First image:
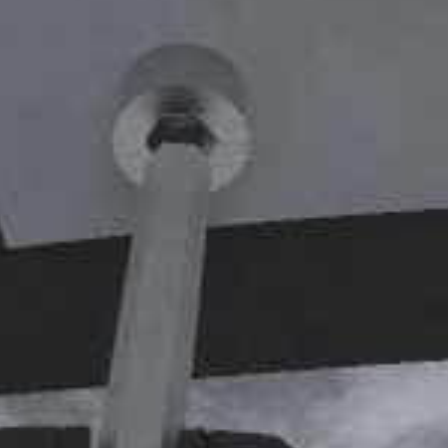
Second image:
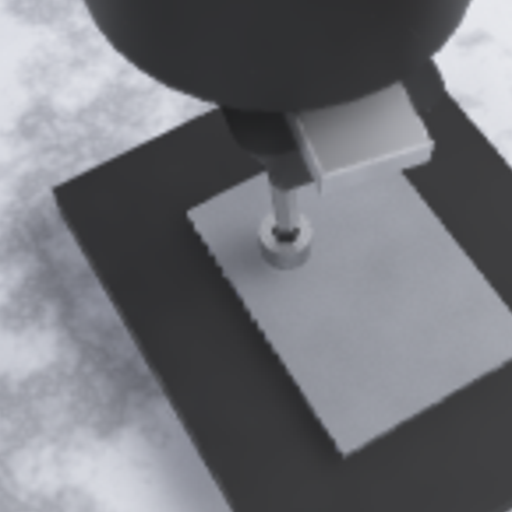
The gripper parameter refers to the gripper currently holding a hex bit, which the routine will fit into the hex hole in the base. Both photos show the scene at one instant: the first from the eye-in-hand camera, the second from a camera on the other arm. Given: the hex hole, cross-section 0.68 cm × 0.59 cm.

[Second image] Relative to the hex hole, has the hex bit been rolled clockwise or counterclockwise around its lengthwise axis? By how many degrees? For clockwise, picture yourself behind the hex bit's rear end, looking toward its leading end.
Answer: 11° clockwise
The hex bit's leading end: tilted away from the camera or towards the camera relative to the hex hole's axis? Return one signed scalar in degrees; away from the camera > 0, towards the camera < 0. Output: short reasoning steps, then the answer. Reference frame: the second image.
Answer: If it were straight, the hex bit would be seen about 29° from end-on
It's seen about 32° from end-on
Its rear end leans 32 - 29 = 3° away from the camera, so its leading end points towards the camera
So: -3
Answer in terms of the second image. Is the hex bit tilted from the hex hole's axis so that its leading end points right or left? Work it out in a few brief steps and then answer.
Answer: Leading end at [287, 221]
10 mm back along its center line: [284, 199]
If it were straight, that would be at [287, 201]
The difference has a component of 3.3 px left
At about 4.24 px/mm, that's 3.3 / 4.24 = 0.8 mm
Its rear end leans asin(0.8 / 10) = 5° that way, so its leading end points right
So: Right
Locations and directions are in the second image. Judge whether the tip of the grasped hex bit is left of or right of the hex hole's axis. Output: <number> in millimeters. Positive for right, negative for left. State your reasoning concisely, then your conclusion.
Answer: Leading end at [287, 221], hex hole at [285, 231]
Gap along the axis ≈ 4.4 mm
Pushed straight in, it lands at [287, 230]
Its miss has a component of 2.0 px right
Scale that way ≈ 4.07 px/mm
Offset = 2.0 / 4.07 = 0.5 mm
So: 0.5
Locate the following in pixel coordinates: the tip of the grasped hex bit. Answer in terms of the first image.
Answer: [179, 164]
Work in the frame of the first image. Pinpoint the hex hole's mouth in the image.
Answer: [180, 143]
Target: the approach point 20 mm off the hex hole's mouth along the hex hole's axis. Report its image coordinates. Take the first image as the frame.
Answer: [176, 279]
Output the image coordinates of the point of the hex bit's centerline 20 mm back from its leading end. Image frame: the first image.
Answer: [157, 320]
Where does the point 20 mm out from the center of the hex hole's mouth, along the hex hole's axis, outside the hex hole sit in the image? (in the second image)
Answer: [285, 190]
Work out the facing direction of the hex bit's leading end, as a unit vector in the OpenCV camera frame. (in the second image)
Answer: [0.14, 0.56, 0.82]
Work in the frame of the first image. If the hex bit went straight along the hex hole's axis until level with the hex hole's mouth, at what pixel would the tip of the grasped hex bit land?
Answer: [179, 138]
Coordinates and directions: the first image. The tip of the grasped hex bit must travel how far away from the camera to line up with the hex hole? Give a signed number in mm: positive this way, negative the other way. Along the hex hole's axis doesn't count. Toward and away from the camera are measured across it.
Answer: 0.6
